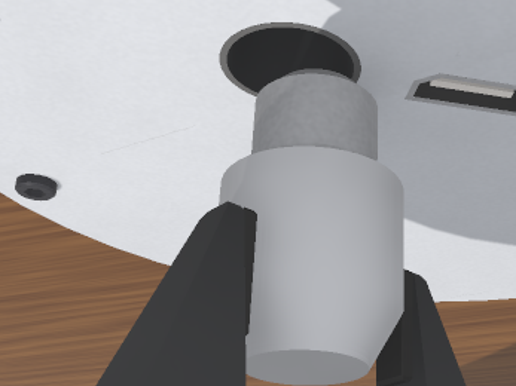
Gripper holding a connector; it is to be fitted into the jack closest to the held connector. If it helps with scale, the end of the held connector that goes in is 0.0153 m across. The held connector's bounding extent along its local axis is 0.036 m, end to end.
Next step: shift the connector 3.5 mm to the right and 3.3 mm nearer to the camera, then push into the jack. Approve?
No. That move goes the wrong way. Shift the connector 3.5 mm to the left and 3.3 mm nearer to the camera. Then push it straight in.
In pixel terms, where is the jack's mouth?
(291,66)
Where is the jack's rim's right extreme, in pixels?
(353,71)
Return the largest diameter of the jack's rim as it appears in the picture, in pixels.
127 px
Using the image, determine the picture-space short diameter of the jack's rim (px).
73 px
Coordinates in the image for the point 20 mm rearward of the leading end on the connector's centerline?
(311,237)
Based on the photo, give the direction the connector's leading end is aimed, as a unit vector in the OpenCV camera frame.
[-0.01, -0.91, 0.41]
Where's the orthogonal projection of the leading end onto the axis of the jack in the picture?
(290,76)
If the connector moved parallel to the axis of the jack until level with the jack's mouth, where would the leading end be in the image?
(318,83)
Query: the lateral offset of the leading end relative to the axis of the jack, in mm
4.8 mm
